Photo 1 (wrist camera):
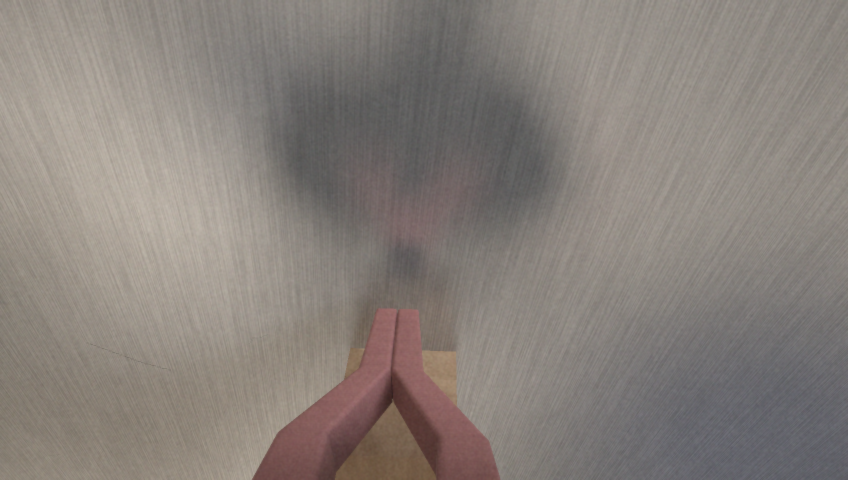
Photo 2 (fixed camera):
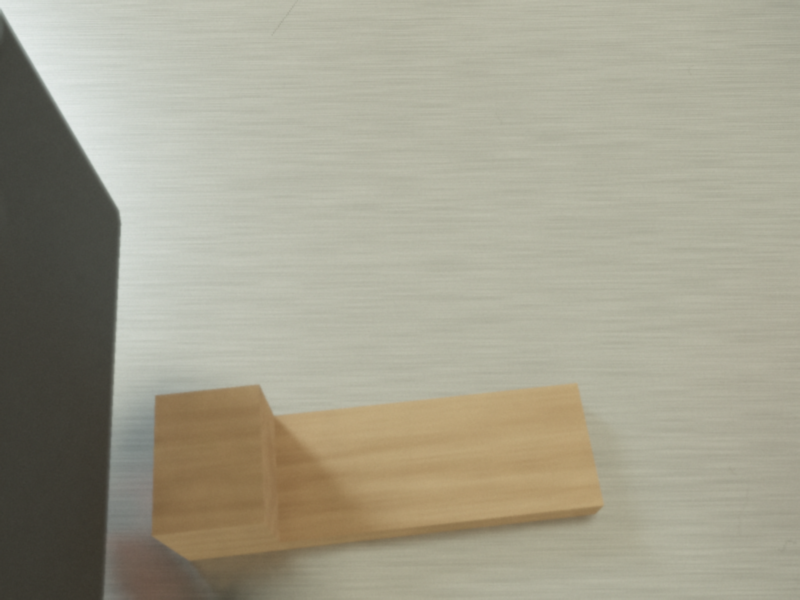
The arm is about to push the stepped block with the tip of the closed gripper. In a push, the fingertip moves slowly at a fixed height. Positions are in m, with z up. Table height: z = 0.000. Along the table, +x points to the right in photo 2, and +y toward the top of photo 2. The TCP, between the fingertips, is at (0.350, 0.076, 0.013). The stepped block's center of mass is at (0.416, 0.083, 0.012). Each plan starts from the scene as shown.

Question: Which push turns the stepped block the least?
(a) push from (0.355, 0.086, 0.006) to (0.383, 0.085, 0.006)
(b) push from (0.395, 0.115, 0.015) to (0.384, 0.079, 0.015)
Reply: (a)
